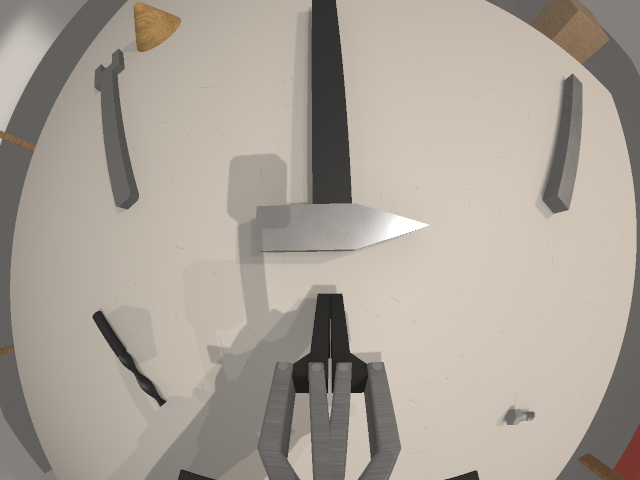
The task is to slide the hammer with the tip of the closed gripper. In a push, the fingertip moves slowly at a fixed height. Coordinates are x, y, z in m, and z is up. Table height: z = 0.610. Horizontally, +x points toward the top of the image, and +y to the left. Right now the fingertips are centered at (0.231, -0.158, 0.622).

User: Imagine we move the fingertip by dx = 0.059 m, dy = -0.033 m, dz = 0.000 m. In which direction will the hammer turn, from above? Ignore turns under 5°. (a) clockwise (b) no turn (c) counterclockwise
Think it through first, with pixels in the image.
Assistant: The push goes from (330, 304) to (381, 211).
In the image, it goes mostly up.
The center of mass is at (327, 204).
The push's line passes right of the center of mass.
Pushing up, right of the center of mass, turns it counterclockwise.
Answer: c

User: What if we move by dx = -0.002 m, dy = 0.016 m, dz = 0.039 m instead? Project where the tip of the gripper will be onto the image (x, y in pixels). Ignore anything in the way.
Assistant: (296, 322)
